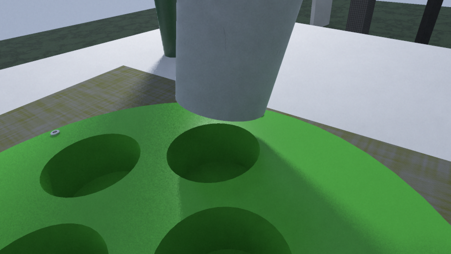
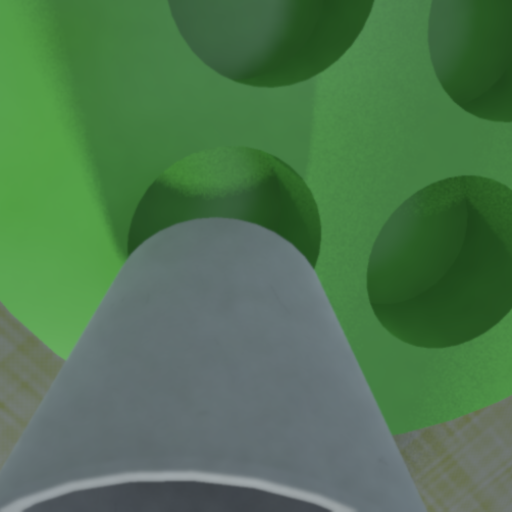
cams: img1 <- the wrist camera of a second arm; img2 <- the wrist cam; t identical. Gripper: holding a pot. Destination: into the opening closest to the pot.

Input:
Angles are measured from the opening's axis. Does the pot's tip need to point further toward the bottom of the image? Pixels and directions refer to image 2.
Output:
Yes

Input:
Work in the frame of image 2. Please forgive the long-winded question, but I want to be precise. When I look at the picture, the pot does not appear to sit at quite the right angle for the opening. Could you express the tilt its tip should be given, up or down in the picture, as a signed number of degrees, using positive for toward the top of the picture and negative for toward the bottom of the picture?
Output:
-5°

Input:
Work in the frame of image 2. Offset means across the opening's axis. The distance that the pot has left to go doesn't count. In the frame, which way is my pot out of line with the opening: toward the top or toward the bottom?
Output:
bottom

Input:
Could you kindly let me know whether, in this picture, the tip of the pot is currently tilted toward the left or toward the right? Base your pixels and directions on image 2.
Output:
The tip is tilted toward the right.

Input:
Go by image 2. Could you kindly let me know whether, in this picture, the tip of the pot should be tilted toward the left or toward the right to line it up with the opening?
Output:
The tip should be tilted toward the left.

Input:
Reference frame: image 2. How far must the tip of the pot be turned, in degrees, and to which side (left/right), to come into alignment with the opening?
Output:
15 degrees, left

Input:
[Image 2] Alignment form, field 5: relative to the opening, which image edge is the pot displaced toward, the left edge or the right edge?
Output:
Left edge

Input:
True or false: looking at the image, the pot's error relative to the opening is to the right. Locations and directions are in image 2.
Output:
False
